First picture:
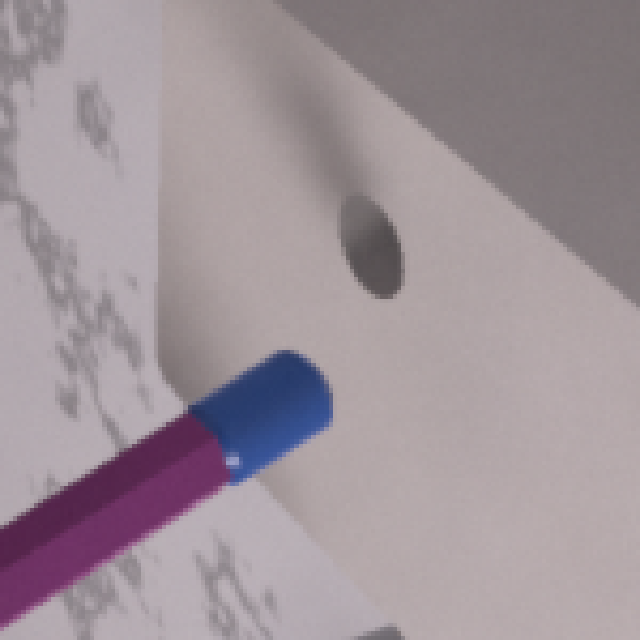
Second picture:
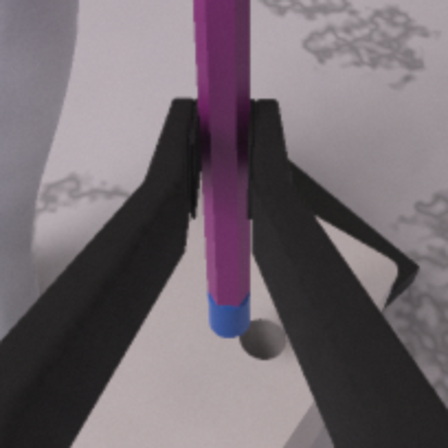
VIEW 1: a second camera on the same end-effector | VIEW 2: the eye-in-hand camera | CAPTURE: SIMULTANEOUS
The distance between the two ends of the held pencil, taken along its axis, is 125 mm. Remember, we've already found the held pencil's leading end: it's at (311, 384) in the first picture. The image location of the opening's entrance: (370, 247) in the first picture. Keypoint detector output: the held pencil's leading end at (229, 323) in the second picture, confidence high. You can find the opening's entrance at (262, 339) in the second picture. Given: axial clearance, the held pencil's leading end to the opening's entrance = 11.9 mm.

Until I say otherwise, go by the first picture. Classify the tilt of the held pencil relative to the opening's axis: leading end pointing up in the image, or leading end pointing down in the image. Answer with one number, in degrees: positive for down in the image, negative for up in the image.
-8

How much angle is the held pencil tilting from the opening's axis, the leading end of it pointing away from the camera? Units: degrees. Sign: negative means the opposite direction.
-2

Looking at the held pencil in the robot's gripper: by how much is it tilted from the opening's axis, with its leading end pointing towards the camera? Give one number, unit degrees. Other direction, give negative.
+2

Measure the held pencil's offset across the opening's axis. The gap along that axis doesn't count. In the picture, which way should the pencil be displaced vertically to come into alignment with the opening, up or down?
Up

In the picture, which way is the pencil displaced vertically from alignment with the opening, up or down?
Down

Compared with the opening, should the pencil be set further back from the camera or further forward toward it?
Further back
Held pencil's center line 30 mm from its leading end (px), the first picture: (50, 548)
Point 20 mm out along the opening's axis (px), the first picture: (192, 322)
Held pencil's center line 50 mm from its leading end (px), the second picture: (225, 172)
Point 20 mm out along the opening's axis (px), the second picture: (277, 289)
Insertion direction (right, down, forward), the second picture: [-0.17, 0.64, 0.75]
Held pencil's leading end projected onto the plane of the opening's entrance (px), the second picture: (222, 352)
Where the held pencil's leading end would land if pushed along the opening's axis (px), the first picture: (415, 338)
